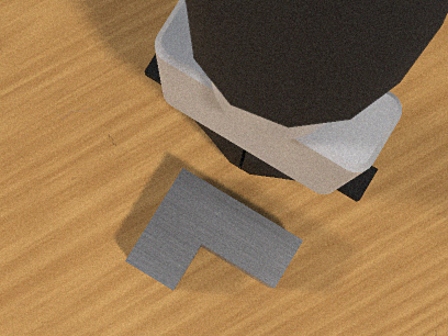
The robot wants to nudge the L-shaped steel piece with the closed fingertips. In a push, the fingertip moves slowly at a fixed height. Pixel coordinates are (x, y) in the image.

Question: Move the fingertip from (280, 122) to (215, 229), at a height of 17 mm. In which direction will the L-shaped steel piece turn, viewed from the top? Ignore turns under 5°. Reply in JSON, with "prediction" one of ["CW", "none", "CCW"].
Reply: {"prediction": "none"}
